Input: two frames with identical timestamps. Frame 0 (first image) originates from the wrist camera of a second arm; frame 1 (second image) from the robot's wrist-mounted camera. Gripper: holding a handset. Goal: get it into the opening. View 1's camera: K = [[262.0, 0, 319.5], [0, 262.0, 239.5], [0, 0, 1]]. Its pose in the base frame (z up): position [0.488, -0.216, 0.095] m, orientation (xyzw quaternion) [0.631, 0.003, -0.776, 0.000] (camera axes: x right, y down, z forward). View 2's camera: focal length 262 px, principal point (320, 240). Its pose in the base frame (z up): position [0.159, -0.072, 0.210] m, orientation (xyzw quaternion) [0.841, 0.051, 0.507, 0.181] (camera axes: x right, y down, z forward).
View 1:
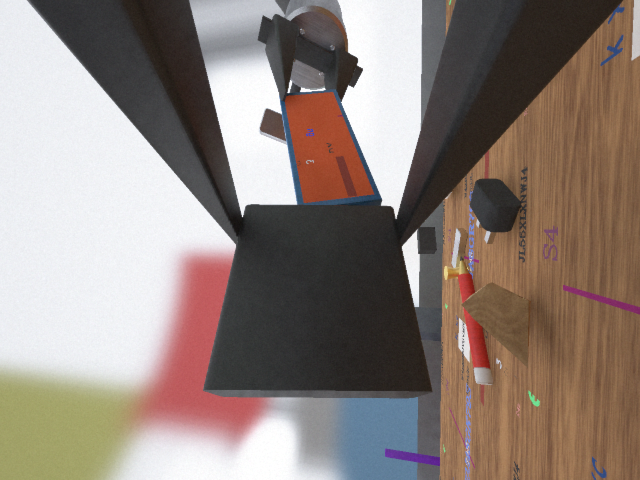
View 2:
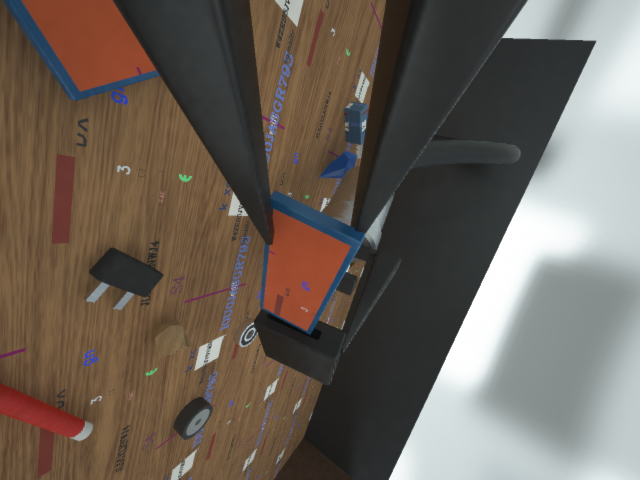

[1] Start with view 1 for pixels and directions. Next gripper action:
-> Swing the handset's rear end 10° right, pivoting on its tip. Move the handset 7.0 mm left. Then guide it straight in.

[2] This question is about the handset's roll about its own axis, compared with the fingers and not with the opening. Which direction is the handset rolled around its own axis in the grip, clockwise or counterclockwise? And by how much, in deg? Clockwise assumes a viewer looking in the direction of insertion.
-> 24° clockwise
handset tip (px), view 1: (341, 209)
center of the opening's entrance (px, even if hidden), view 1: (329, 218)
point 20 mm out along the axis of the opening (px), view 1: (328, 193)
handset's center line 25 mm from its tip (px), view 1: (332, 180)
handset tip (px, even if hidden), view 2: (286, 317)
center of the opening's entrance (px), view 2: (293, 324)
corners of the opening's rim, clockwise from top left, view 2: (271, 309), (322, 331), (318, 340), (266, 317)
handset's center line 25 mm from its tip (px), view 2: (289, 305)
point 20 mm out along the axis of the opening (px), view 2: (293, 314)
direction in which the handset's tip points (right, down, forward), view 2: [-0.21, 0.60, 0.77]
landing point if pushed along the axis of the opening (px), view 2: (286, 321)
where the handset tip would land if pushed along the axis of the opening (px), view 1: (341, 218)
